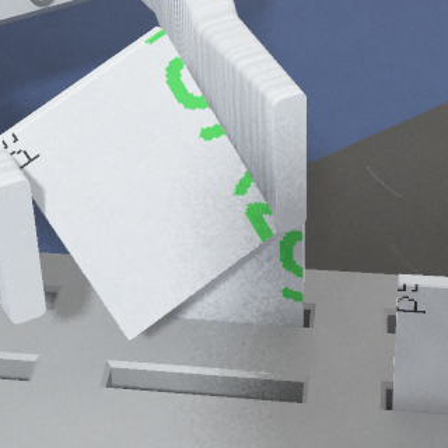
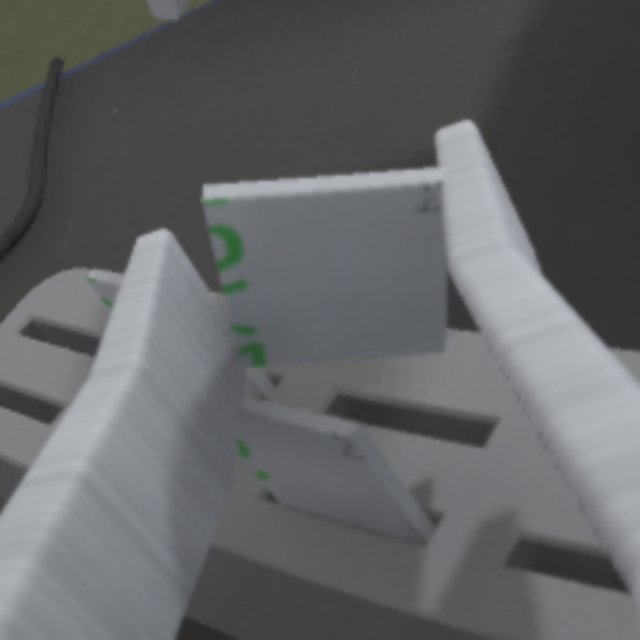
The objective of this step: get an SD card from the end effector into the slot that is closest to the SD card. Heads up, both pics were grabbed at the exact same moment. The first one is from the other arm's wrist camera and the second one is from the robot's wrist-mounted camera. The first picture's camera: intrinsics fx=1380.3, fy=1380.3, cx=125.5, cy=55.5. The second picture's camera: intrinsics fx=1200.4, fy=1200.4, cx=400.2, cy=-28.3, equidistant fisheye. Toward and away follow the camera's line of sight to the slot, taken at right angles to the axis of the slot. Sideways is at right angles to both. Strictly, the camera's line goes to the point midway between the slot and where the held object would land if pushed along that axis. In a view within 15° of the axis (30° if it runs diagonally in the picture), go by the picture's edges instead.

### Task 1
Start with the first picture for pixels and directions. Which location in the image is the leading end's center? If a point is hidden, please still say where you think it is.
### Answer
(203, 282)

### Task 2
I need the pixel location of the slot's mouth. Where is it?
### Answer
(204, 381)

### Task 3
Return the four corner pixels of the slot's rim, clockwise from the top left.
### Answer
(110, 363), (304, 378), (302, 399), (105, 383)

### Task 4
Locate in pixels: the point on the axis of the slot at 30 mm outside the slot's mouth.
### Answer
(195, 195)

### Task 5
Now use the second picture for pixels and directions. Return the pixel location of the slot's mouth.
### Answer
(404, 417)

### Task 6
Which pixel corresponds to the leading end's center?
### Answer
(343, 354)

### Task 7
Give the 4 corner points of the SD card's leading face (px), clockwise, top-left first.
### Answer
(242, 353), (443, 338), (445, 353), (242, 368)

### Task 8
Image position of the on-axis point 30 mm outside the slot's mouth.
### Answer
(296, 252)

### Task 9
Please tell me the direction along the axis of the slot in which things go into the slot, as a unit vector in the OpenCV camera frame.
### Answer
[0.40, 0.82, 0.41]

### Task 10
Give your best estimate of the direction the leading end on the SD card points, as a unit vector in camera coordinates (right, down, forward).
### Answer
[0.02, 0.76, 0.65]

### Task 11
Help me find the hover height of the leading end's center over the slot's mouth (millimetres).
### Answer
14.9

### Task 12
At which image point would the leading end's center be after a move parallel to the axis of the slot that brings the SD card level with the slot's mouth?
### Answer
(394, 429)

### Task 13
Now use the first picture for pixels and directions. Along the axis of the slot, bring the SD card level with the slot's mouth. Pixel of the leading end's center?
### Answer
(207, 369)

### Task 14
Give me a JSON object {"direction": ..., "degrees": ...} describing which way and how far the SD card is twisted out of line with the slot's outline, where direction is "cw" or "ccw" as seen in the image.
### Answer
{"direction": "ccw", "degrees": 34}

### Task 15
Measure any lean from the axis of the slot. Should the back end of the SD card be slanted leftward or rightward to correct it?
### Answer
It should be slanted rightward.

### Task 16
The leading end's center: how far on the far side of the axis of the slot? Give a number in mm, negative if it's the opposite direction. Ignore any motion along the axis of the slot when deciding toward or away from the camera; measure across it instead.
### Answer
2.1

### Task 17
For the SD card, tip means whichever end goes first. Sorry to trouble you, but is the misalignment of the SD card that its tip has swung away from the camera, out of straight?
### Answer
No

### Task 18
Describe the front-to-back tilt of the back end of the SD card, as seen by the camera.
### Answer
Leaning away from the camera

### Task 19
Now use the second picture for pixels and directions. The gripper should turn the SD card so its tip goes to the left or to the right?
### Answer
So the tip goes to the right.

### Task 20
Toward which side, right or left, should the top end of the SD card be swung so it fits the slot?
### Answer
left
